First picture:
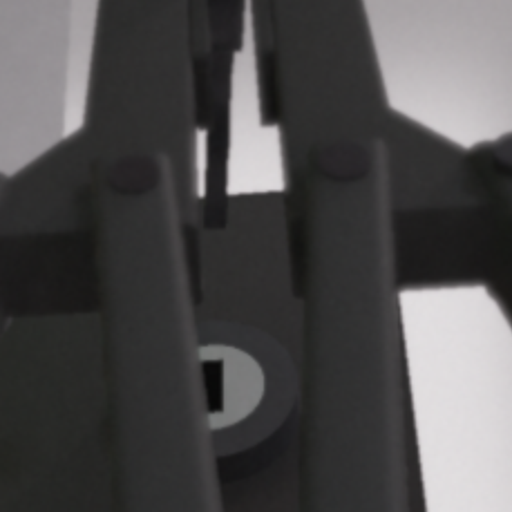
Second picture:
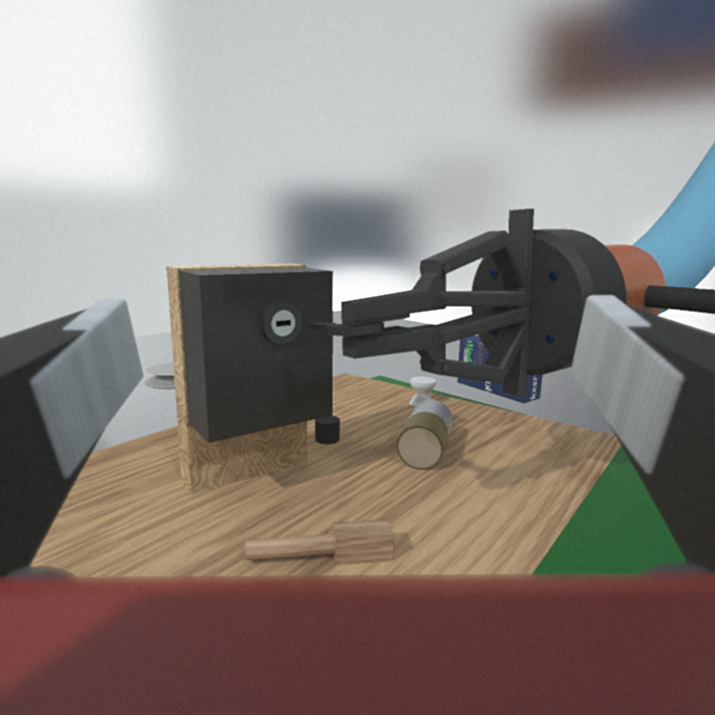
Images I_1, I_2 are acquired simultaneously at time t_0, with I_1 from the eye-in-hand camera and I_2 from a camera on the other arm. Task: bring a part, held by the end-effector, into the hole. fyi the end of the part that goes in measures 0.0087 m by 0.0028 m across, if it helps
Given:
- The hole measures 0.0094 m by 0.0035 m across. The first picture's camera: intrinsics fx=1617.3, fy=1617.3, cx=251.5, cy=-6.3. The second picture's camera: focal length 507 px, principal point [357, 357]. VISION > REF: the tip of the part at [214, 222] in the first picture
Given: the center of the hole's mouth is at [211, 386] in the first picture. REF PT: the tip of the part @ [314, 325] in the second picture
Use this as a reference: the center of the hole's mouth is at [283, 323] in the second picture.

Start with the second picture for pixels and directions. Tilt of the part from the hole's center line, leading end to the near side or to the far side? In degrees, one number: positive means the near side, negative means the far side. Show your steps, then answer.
If it were straight, the part would be seen about 32° from end-on
It's seen about 26° from end-on
Its tail end leans 32 - 26 = 6° to the near side, so its leading end points to the far side
Final answer: -6

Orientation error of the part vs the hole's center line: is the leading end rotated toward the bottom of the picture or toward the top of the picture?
down
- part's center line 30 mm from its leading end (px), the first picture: [222, 22]
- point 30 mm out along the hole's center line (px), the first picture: [188, 231]
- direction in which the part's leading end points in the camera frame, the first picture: [-0.04, 0.85, 0.52]
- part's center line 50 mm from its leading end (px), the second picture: [365, 329]
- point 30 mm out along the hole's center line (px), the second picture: [310, 331]
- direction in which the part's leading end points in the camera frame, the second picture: [-0.51, -0.09, 0.86]
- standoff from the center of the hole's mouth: 32.4 mm
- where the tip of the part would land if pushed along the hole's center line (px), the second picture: [285, 316]
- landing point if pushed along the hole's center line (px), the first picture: [237, 392]
